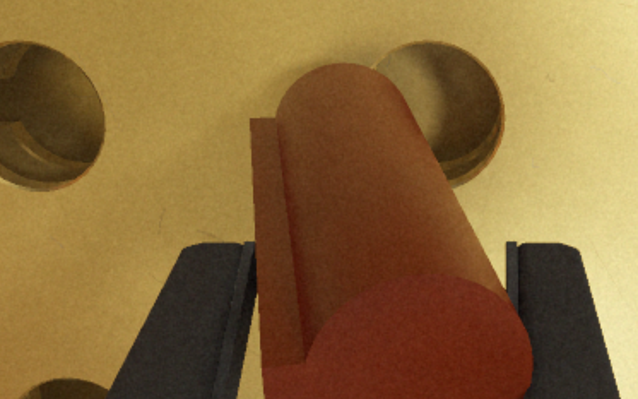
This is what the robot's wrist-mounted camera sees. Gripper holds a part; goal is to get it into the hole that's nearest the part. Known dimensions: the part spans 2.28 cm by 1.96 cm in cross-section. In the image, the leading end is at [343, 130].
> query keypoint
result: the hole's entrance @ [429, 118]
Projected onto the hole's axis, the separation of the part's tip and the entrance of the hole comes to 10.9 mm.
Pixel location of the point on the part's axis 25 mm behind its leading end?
[363, 195]
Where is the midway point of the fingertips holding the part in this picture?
[382, 253]
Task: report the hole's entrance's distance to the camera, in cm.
15.6 cm
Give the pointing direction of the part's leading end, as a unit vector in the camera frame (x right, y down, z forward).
[-0.22, -0.43, 0.87]
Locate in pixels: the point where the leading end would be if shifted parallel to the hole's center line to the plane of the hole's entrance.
[353, 117]
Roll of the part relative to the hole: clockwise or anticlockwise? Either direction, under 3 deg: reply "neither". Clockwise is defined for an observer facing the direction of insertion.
neither
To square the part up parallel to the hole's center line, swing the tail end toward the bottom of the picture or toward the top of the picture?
Up
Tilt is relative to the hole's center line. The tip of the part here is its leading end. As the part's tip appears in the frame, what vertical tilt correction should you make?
Tip tilted down
